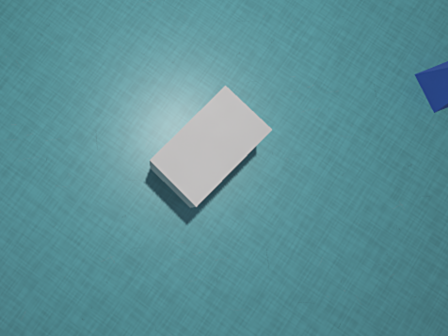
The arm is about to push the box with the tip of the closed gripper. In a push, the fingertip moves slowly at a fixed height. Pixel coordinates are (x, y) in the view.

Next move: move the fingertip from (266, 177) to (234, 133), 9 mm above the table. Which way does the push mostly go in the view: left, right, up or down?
up

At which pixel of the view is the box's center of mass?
(206, 150)

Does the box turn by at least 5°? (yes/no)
yes
